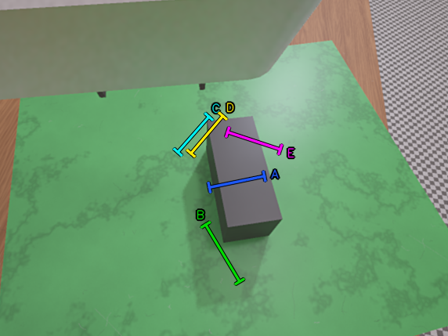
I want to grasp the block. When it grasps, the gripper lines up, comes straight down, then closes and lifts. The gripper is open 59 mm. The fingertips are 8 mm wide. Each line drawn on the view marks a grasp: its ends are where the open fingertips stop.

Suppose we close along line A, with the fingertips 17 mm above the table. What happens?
It's held firmly, and lifts cleanly.
